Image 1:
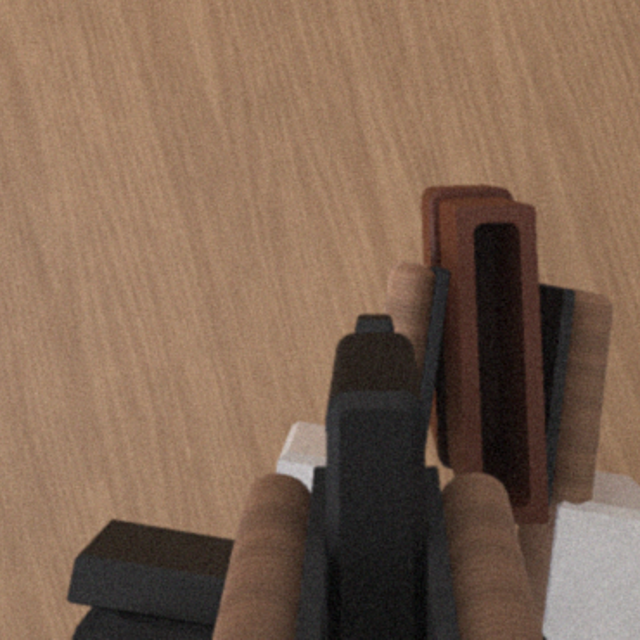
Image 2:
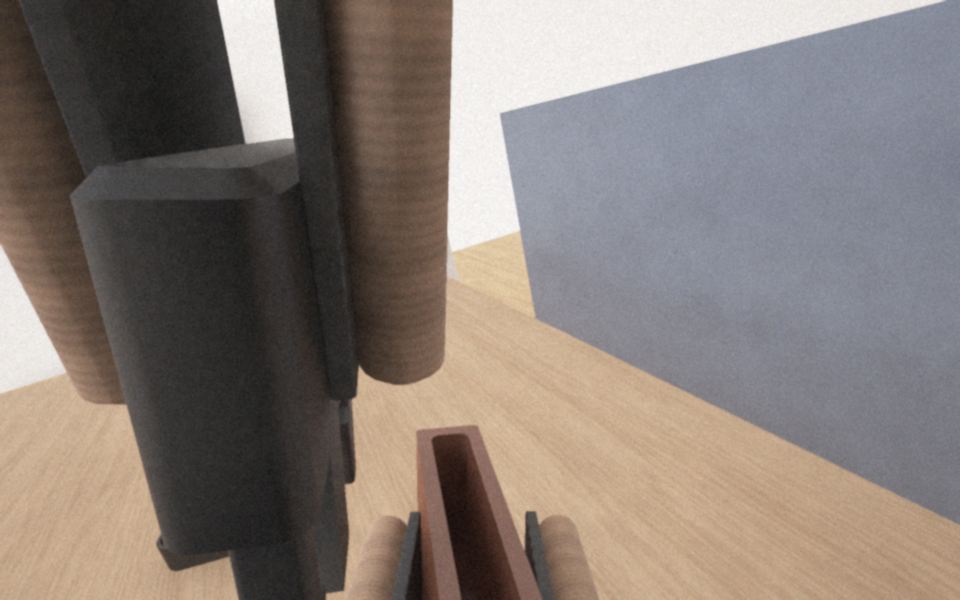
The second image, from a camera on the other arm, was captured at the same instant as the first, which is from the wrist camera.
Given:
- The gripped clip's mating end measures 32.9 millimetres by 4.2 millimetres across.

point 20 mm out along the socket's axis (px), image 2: [472, 359]
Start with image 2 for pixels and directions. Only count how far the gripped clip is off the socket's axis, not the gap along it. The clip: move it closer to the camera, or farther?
Farther
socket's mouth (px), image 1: [501, 363]
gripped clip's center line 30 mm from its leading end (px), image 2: [290, 274]
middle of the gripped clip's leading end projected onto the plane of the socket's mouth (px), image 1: [375, 432]
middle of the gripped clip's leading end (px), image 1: [375, 438]
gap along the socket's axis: 2.3 mm
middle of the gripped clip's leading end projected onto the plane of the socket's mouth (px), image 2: [326, 585]
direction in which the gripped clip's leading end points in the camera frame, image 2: [-0.02, 0.94, 0.34]
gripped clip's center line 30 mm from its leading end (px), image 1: [376, 579]
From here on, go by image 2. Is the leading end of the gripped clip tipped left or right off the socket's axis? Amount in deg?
right, 1°
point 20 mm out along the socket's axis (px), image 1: [536, 413]
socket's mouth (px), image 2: [468, 512]
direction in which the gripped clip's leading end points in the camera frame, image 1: [0.01, -0.01, 1.00]
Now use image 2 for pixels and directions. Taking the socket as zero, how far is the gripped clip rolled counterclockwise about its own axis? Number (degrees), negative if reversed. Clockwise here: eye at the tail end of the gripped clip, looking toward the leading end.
-1
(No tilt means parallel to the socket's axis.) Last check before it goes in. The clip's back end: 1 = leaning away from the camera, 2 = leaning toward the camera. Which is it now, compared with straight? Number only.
2
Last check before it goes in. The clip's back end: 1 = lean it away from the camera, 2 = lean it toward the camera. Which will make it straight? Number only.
1
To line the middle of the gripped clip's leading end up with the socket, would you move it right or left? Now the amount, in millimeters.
right, 15.5 mm
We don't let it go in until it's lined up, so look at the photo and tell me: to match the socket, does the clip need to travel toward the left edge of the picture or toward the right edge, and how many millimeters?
Toward the right edge, 15.5 mm
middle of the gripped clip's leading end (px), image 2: [325, 567]
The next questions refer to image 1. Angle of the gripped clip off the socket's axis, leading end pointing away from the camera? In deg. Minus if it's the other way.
-3
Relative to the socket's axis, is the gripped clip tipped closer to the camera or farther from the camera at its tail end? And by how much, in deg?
farther, 3°
